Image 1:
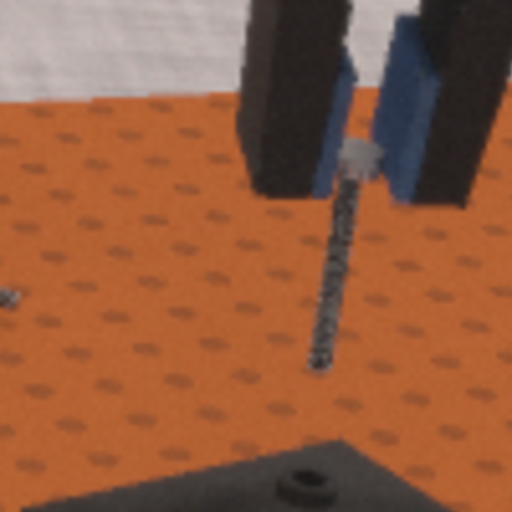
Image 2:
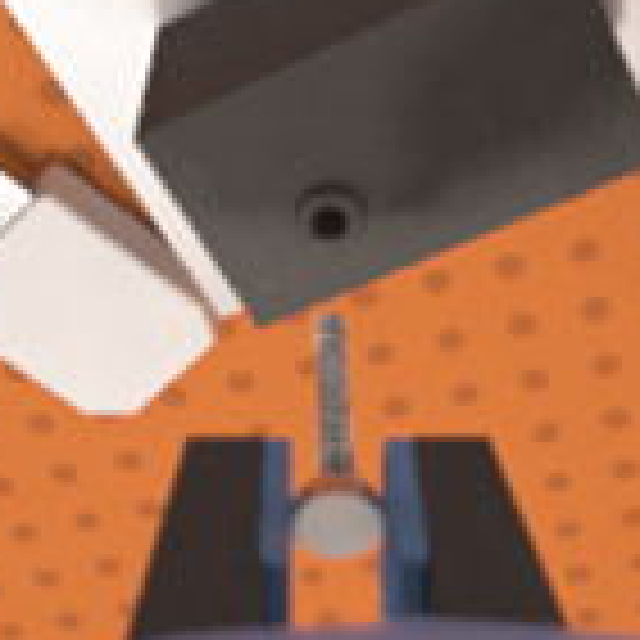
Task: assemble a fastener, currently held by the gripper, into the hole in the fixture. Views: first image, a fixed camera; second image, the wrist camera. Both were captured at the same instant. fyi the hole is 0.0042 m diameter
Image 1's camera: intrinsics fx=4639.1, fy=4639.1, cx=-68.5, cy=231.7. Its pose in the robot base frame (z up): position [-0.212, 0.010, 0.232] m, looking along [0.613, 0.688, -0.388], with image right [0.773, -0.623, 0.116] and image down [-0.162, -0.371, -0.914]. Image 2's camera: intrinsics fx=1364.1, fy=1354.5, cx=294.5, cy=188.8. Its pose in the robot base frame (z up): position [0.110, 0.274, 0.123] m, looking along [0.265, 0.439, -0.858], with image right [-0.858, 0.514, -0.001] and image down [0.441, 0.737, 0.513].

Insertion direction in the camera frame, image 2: [0.00, -0.51, 0.86]
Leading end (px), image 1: (318, 367)
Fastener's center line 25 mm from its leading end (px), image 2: (337, 506)
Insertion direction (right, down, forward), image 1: [-0.12, 0.91, 0.39]

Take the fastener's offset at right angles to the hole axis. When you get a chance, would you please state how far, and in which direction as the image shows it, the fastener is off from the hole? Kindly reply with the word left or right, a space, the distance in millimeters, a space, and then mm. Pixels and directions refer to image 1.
left 0.9 mm

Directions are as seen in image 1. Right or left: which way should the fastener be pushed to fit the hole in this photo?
It should be pushed to the right.
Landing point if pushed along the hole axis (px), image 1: (303, 463)
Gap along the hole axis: 12.4 mm
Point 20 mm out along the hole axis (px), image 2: (334, 341)

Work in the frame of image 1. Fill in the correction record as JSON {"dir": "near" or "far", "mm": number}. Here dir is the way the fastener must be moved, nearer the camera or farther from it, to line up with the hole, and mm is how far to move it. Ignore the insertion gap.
{"dir": "near", "mm": 3.5}
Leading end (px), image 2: (330, 323)
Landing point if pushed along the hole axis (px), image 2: (328, 252)
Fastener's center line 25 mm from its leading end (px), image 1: (351, 167)
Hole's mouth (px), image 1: (308, 477)
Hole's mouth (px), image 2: (330, 223)
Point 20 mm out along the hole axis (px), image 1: (334, 320)

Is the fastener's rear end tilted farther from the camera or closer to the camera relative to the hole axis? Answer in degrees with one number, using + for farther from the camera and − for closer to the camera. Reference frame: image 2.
0.0
